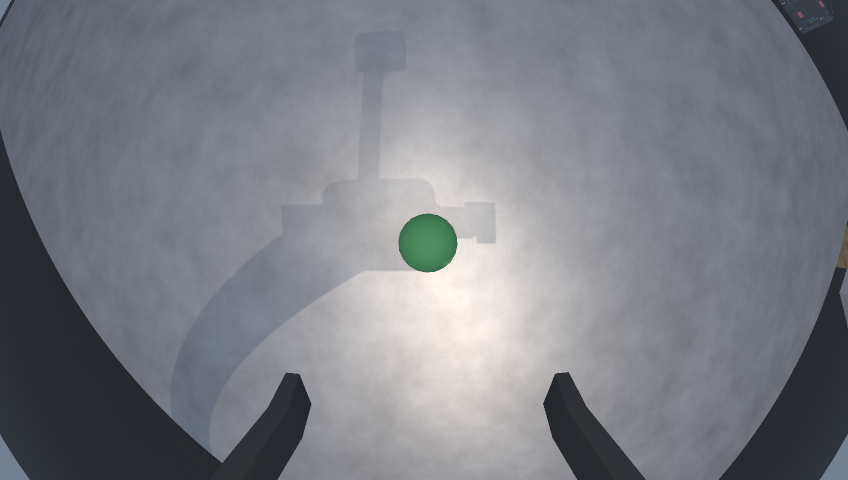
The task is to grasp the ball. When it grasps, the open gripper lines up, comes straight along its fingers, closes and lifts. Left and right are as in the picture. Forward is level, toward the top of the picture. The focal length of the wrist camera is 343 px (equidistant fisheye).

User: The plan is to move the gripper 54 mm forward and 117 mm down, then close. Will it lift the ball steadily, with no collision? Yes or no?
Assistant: No

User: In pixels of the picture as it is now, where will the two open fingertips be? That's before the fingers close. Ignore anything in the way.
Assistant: (357, 238) and (496, 238)
